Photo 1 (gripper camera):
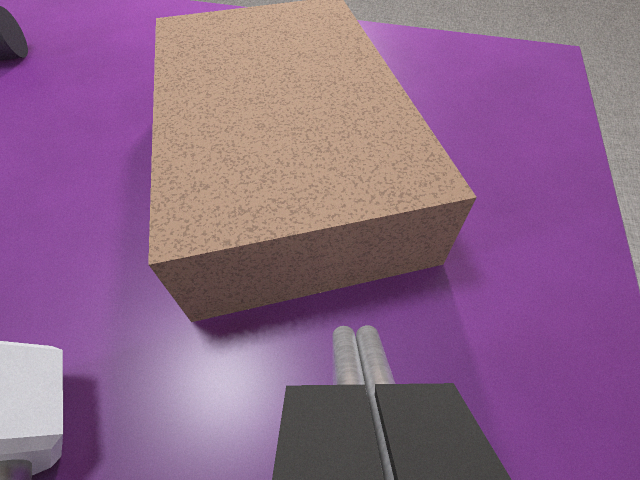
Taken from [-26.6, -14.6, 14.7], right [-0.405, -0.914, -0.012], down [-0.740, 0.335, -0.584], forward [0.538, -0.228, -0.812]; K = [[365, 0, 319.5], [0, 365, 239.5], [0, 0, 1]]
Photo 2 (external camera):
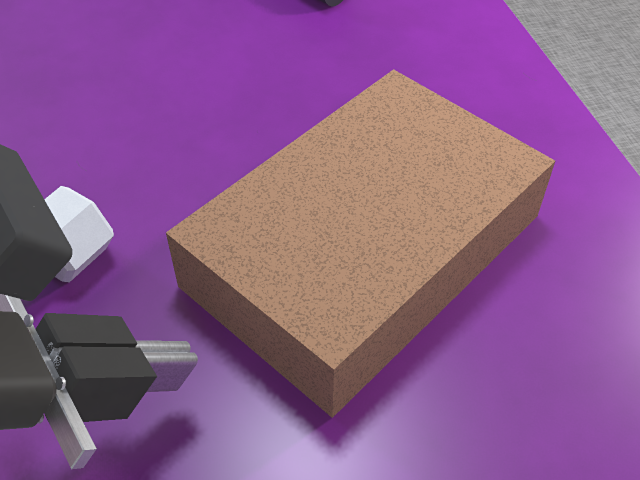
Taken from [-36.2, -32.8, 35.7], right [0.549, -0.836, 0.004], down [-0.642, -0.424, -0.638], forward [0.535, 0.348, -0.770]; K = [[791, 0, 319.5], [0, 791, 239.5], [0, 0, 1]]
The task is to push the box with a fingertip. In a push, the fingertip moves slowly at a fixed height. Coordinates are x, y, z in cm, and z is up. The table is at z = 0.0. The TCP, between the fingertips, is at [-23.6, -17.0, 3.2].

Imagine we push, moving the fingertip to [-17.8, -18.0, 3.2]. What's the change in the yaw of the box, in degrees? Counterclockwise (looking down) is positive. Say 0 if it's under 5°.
0
